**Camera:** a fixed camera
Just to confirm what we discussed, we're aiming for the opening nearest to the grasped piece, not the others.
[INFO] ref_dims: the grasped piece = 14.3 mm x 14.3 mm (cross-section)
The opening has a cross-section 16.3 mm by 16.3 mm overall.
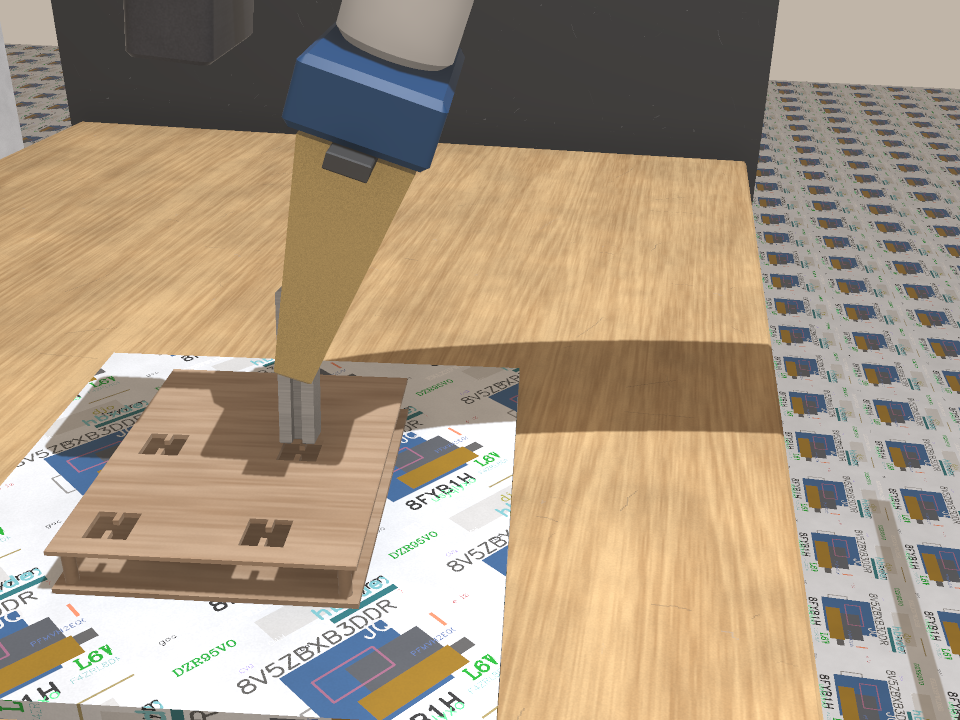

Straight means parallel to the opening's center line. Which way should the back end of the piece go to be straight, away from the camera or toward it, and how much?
Toward the camera, 9 degrees.
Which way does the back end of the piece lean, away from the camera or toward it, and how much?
Away from the camera, 9 degrees.
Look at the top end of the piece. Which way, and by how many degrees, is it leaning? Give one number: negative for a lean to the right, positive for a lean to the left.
-3°
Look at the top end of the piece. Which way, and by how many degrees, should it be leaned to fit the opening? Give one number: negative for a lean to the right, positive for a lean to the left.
+3°
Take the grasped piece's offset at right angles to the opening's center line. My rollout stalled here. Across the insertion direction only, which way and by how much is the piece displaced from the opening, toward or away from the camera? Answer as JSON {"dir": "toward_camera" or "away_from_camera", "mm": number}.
{"dir": "away_from_camera", "mm": 5.9}
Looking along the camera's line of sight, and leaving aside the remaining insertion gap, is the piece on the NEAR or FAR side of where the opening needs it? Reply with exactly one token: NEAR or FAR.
FAR
